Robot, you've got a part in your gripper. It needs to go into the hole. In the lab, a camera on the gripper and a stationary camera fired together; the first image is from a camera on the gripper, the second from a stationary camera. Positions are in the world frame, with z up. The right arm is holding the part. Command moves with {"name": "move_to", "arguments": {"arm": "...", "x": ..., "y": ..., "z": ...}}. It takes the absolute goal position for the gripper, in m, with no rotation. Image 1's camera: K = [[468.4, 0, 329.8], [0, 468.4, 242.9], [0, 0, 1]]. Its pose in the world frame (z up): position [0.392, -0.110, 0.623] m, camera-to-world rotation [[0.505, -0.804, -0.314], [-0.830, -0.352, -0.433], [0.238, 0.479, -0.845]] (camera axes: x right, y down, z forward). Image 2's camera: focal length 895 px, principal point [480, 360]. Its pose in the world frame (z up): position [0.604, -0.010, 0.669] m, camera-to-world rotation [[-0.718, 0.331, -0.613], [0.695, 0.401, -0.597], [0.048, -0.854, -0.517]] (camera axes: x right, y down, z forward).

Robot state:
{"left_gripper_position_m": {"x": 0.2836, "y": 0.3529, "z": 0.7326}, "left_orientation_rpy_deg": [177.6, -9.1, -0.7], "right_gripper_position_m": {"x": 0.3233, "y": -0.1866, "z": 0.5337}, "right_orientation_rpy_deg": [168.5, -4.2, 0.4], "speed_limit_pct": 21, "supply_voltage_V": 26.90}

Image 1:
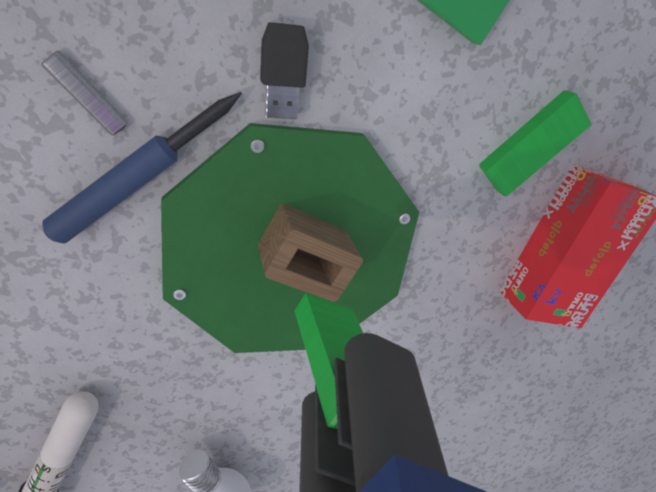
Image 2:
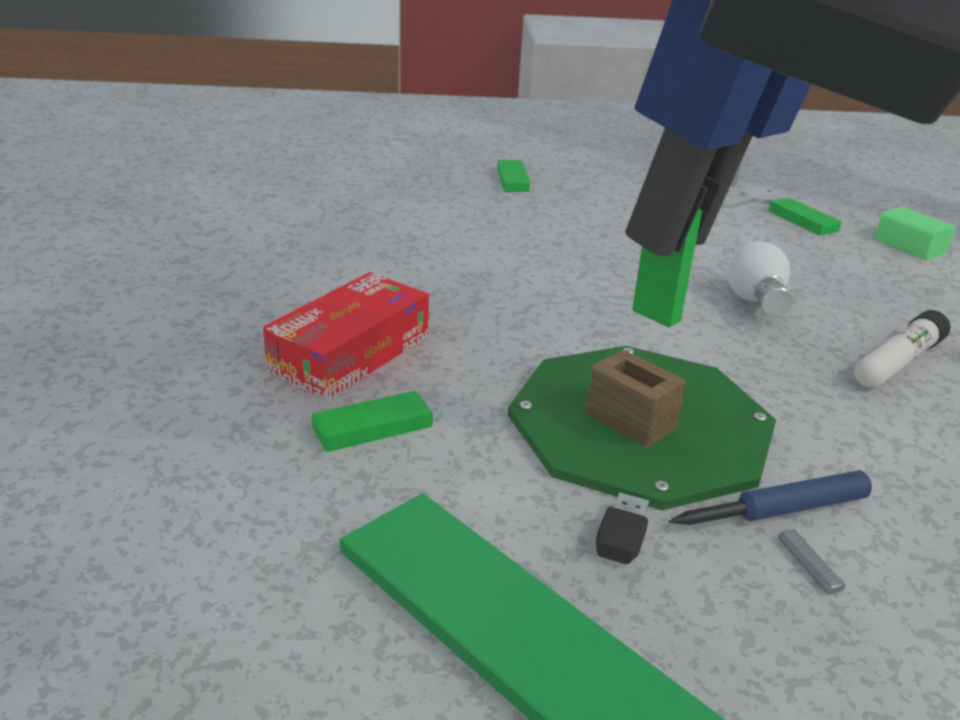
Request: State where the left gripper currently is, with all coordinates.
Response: {"x": 0.2836, "y": 0.3529, "z": 0.7326}
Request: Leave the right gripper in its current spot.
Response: {"name": "move_to", "arguments": {"arm": "right", "x": 0.3233, "y": -0.1866, "z": 0.5337}}
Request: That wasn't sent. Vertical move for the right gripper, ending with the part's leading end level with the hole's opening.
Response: {"name": "move_to", "arguments": {"arm": "right", "x": 0.3233, "y": -0.1866, "z": 0.5049}}
